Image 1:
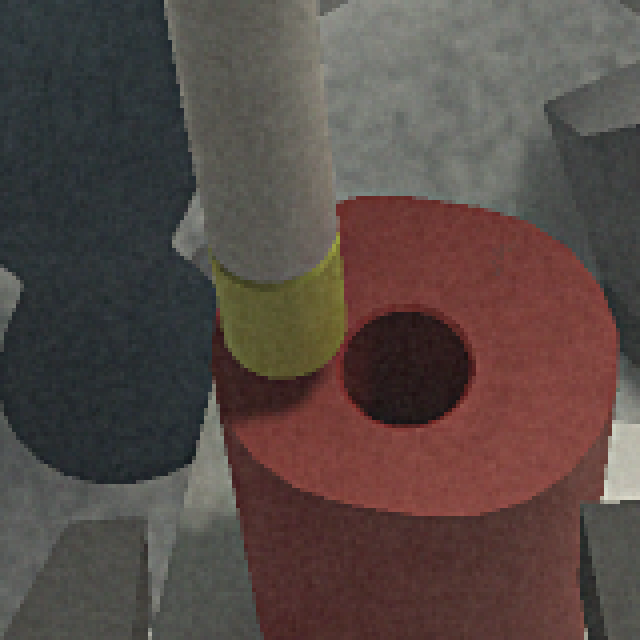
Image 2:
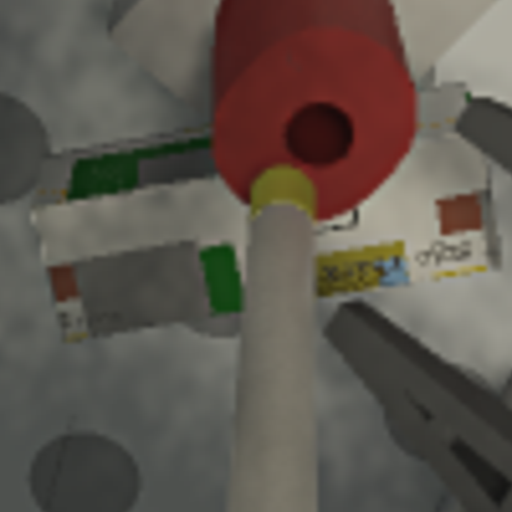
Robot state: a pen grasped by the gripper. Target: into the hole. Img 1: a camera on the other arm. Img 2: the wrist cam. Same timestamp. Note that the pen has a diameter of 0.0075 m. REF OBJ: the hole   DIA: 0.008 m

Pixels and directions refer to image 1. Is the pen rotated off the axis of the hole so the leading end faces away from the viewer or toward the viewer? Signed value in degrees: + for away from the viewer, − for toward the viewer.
-2

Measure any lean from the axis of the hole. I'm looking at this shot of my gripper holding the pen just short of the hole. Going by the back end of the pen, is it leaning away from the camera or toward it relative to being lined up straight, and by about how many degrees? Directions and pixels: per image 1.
Away from the camera, 2°

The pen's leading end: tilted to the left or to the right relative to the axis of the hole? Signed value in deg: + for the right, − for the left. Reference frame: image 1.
0

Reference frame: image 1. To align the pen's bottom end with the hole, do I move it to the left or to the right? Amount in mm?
7.2 mm right

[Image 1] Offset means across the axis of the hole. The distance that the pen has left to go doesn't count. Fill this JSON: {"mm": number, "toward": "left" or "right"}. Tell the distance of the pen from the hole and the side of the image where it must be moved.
{"mm": 7.2, "toward": "right"}

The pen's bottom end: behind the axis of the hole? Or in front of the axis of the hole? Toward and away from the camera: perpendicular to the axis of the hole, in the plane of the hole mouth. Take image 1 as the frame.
behind

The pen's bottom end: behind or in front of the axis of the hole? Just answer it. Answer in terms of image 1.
behind
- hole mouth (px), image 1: (405, 365)
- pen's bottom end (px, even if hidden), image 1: (286, 331)
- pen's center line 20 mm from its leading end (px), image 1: (261, 153)
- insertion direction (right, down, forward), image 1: [0.00, 0.51, 0.86]
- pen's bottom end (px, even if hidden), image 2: (283, 193)
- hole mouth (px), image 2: (319, 136)
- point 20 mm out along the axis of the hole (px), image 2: (327, 199)
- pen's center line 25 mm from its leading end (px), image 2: (279, 278)
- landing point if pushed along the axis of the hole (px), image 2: (282, 182)
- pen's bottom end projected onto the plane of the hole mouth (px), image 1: (289, 357)

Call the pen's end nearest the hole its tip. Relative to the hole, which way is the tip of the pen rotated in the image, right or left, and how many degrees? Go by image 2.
Right, 2 degrees

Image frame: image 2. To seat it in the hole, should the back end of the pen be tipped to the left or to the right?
right
